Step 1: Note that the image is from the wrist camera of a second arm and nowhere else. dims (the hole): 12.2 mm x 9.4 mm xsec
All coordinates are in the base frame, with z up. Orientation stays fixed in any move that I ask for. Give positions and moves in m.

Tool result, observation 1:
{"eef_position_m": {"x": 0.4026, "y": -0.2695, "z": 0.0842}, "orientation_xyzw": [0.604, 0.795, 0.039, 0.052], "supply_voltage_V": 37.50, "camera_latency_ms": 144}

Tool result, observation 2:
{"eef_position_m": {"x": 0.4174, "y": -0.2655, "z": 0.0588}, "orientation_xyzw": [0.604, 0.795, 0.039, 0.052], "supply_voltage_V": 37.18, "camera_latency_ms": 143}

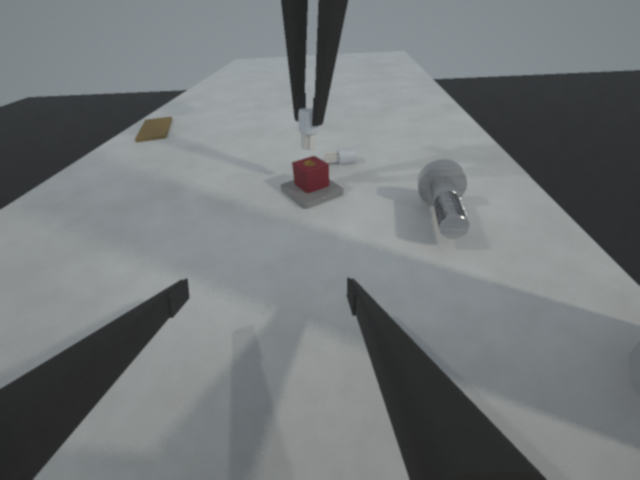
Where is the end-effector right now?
{"x": 0.4174, "y": -0.2655, "z": 0.0588}
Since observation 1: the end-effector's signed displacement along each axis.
{"x": 0.0148, "y": 0.0040, "z": -0.0254}
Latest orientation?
[0.604, 0.795, 0.039, 0.052]
